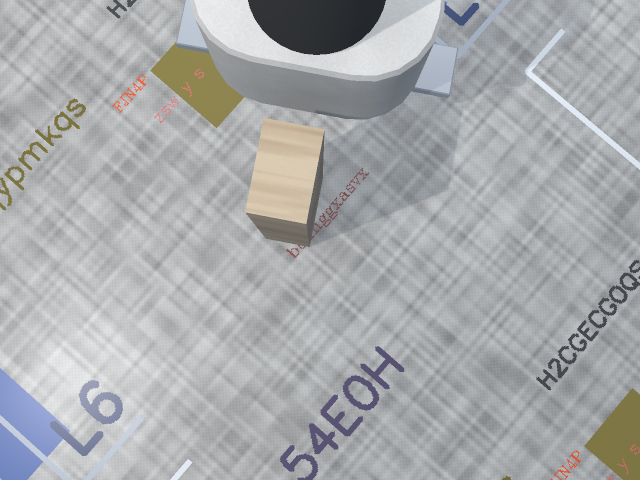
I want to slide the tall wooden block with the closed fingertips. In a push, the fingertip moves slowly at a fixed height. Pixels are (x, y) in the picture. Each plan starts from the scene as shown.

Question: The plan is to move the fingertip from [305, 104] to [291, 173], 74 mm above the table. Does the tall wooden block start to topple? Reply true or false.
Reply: true

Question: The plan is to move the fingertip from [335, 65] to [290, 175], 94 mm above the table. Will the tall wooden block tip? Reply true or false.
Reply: true

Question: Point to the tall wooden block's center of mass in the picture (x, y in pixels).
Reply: [290, 192]
